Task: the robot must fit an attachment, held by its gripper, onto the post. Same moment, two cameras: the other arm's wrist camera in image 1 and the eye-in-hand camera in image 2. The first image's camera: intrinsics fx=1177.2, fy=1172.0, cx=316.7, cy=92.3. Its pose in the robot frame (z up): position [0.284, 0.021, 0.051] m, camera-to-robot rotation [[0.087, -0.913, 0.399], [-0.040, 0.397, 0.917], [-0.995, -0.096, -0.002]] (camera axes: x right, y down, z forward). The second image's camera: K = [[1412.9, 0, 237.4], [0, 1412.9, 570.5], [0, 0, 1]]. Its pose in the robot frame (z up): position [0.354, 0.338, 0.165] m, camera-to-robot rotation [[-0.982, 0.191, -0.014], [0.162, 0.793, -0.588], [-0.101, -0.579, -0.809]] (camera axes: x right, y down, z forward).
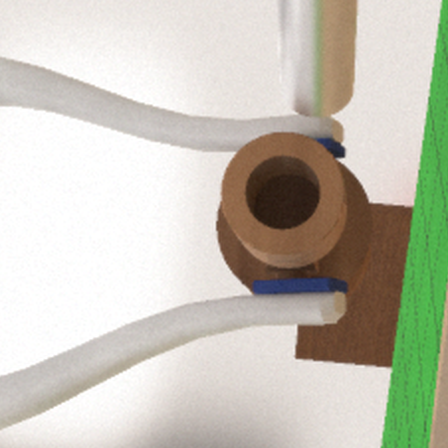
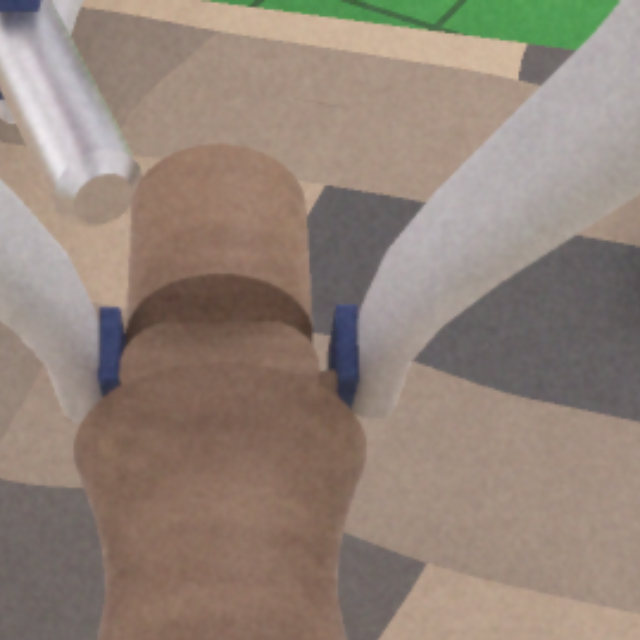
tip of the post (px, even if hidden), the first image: (317, 94)
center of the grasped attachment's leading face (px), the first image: (282, 192)
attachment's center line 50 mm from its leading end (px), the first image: (297, 233)
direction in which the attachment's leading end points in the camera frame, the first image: [-0.03, -0.25, -0.97]
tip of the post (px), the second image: (103, 199)
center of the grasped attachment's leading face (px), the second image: (218, 211)
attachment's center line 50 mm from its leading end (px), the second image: (221, 569)
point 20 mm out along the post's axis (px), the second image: (156, 306)
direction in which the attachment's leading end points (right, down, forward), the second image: [-0.01, -0.85, 0.53]
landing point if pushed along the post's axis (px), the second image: (179, 142)
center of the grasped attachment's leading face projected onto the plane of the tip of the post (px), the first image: (280, 148)
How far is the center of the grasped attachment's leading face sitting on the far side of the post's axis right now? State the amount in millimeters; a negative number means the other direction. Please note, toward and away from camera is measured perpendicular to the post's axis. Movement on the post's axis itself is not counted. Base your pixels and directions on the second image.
-2
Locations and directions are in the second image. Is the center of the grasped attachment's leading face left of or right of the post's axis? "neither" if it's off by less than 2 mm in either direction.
right
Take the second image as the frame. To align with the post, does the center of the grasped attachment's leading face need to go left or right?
left
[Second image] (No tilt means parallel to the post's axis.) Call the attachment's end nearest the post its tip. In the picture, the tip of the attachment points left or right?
right
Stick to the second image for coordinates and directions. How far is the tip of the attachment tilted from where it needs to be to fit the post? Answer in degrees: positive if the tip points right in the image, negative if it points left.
+20°
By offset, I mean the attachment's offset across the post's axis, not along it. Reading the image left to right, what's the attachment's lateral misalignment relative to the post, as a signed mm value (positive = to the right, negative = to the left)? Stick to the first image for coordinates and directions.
-6 mm
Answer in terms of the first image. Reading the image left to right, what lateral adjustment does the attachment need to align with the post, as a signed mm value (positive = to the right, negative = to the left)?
+6 mm
